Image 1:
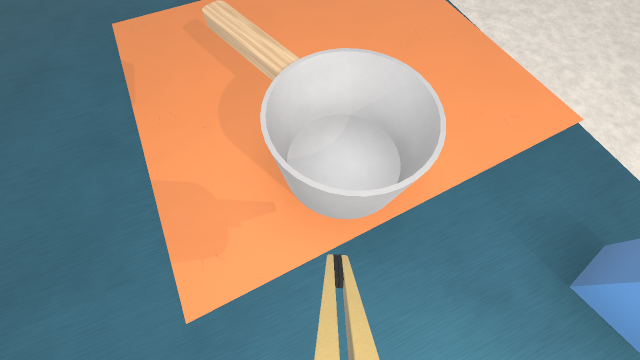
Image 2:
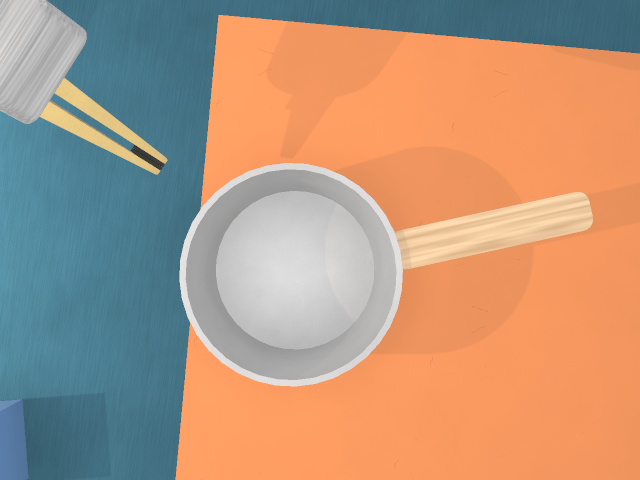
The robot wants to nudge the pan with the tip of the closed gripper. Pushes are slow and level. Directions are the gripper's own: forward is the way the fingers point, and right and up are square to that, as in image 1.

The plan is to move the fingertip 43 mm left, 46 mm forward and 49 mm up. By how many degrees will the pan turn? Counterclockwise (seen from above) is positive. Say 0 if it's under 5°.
-19

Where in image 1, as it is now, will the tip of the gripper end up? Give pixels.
[272, 148]

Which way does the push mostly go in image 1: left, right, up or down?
up

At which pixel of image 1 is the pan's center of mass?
[340, 139]
